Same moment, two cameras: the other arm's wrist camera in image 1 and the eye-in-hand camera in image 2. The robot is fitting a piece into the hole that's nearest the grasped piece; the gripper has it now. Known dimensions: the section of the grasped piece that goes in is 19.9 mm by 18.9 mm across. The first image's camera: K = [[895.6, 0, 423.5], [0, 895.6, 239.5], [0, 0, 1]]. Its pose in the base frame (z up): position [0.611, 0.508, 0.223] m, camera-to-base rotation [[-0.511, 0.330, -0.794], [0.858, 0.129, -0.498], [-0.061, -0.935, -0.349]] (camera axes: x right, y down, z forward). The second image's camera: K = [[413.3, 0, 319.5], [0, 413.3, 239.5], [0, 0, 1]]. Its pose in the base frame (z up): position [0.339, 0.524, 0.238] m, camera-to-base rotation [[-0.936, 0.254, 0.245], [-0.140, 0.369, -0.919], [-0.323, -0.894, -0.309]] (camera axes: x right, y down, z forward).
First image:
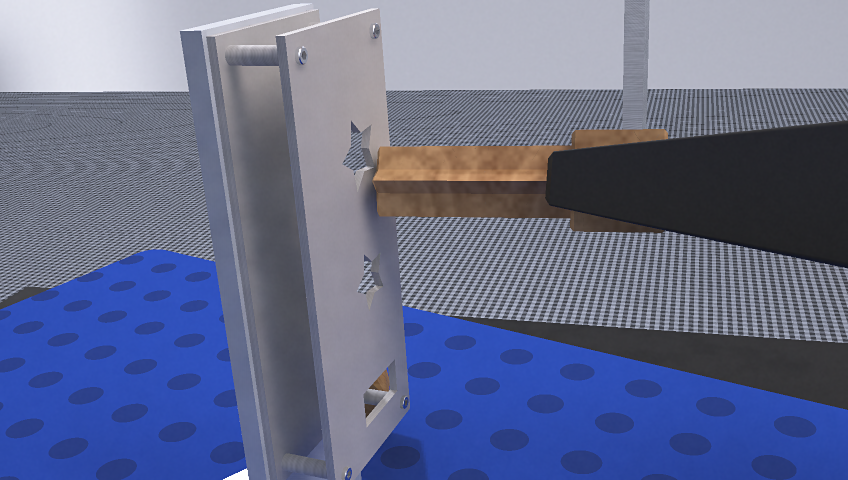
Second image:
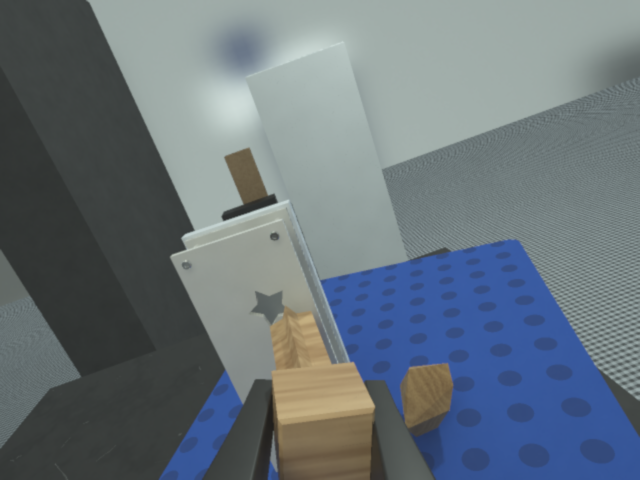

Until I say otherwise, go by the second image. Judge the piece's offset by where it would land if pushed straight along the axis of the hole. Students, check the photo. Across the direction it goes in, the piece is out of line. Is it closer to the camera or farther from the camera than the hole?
Farther
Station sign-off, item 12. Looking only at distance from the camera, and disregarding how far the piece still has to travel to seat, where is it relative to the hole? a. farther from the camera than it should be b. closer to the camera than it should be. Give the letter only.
a
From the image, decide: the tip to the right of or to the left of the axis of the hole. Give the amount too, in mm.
12 mm right
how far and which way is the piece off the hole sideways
12 mm right
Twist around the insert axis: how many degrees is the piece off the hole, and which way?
19°, clockwise
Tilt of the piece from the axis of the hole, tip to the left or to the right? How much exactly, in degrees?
10° left
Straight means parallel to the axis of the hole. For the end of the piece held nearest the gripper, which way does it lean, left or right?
right
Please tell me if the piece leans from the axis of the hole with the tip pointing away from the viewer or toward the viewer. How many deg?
5° away
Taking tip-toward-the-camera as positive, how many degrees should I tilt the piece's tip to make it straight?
5 degrees
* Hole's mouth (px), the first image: (359, 153)
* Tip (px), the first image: (379, 181)
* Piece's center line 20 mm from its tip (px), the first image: (448, 182)
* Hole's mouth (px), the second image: (269, 307)
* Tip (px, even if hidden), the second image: (292, 323)
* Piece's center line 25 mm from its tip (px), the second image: (300, 352)
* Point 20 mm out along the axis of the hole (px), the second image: (264, 331)
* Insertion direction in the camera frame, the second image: [0.00, -0.33, 0.94]
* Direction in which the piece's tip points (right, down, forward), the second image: [-0.19, -0.27, 0.95]
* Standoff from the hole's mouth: 2 mm
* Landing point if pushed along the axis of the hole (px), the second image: (292, 321)
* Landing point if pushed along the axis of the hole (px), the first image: (374, 181)
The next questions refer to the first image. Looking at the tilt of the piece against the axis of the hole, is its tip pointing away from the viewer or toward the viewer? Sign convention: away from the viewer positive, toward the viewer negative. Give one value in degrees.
-11
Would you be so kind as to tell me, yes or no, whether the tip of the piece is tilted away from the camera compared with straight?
No
